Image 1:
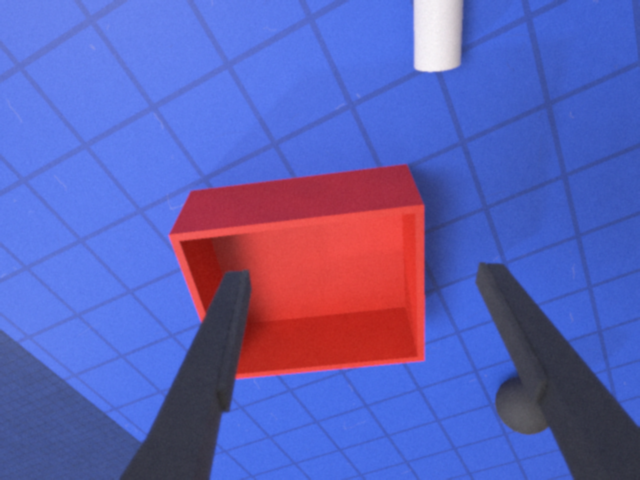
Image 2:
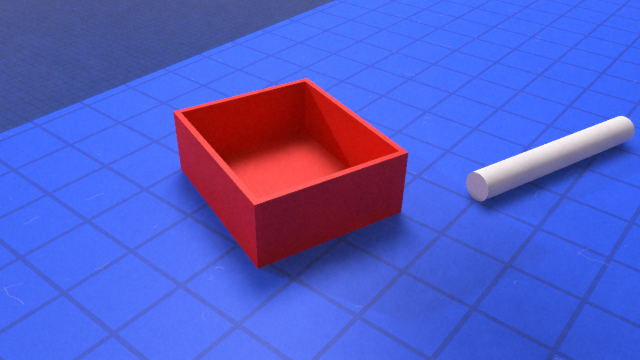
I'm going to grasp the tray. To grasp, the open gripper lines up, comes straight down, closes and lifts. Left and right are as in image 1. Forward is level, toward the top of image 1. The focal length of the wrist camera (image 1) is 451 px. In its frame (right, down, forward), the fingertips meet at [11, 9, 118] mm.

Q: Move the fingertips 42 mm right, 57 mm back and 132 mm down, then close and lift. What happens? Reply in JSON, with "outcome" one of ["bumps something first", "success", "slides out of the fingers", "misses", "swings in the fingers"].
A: {"outcome": "success"}

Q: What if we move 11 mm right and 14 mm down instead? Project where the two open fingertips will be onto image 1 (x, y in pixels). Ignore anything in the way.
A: [294, 249] and [499, 242]

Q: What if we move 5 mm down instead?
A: [253, 266] and [470, 260]

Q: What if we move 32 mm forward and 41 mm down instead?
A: [258, 110] and [455, 103]

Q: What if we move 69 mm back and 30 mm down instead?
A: [274, 369] and [421, 365]

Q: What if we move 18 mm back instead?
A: [256, 328] and [464, 322]

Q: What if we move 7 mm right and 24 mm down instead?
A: [283, 229] and [475, 223]
